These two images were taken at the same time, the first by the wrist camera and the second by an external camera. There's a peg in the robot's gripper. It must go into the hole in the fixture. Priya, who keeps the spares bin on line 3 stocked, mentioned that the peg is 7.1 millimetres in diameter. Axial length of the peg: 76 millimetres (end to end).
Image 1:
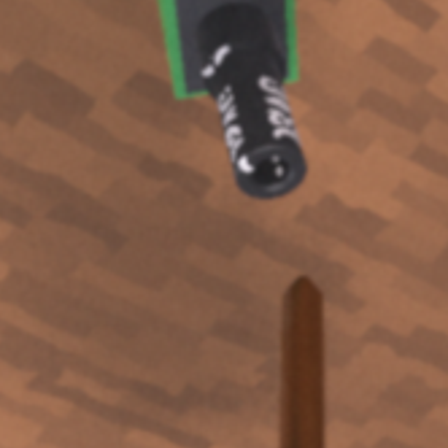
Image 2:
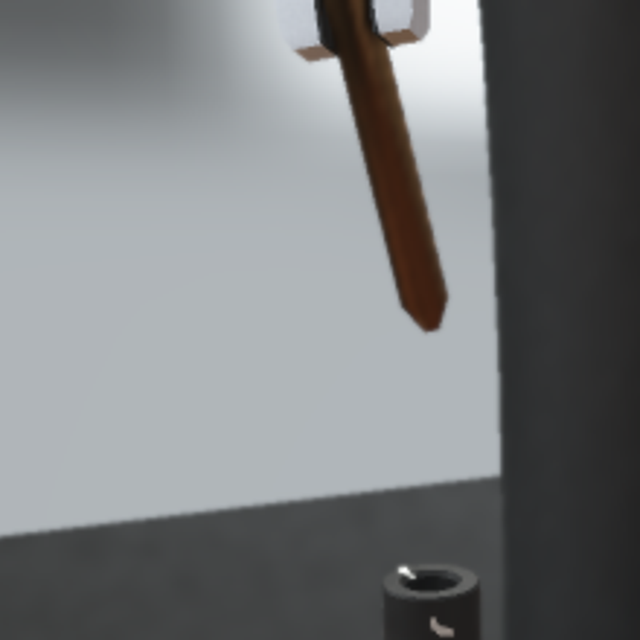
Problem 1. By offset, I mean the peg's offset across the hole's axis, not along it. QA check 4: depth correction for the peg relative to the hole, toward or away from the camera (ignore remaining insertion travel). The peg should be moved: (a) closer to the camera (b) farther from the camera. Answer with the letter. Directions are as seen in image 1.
b

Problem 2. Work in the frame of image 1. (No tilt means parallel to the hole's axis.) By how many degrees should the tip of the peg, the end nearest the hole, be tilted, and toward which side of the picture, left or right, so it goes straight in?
11.8° to the left

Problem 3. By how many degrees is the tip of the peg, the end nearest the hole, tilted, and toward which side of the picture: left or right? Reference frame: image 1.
11.8° to the right

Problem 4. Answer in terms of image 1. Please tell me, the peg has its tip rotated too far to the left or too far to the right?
Too far to the right.
